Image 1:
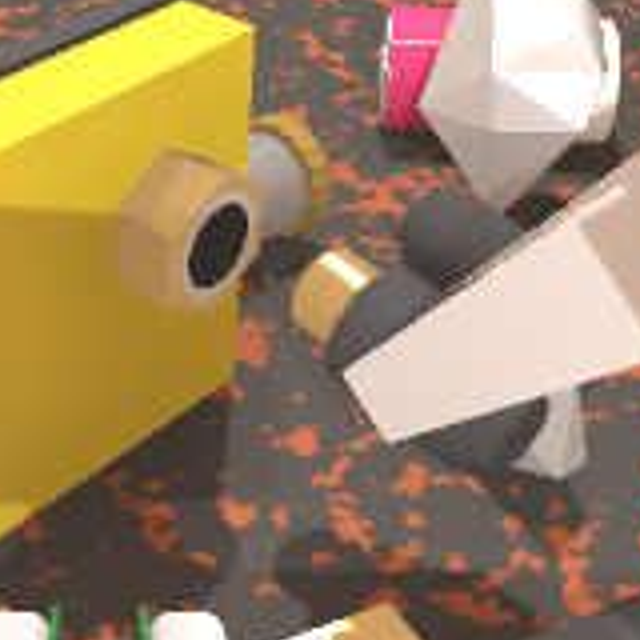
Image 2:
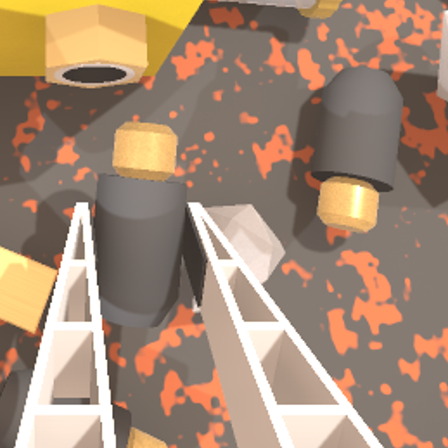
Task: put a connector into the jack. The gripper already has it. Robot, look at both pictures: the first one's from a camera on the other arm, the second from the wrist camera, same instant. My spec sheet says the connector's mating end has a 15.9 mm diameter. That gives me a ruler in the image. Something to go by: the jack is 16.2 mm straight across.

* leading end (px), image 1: (314, 278)
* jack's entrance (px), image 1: (218, 245)
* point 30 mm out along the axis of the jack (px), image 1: (358, 315)
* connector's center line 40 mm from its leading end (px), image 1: (481, 407)
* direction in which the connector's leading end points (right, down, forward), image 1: [-0.64, -0.50, 0.58]
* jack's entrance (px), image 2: (94, 75)
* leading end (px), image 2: (147, 124)
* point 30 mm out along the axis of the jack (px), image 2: (97, 196)
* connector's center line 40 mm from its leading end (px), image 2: (132, 282)
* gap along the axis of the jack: 11.0 mm
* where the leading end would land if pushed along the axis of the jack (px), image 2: (145, 83)
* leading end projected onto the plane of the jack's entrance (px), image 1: (266, 255)
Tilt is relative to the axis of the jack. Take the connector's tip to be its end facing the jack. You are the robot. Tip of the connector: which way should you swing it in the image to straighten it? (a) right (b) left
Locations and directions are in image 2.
b
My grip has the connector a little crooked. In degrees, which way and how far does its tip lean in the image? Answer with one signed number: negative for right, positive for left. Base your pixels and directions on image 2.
-7°
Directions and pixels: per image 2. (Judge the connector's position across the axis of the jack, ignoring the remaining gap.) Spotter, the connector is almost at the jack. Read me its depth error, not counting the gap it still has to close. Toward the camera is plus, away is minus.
-10.4 mm
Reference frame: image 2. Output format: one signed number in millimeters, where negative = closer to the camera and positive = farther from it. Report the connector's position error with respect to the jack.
10.4
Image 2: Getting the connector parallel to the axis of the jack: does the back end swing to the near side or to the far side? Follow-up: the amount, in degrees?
near side, 7°
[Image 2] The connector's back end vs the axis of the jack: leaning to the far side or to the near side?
far side
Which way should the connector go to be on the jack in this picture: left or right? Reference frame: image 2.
left
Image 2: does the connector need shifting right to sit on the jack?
no
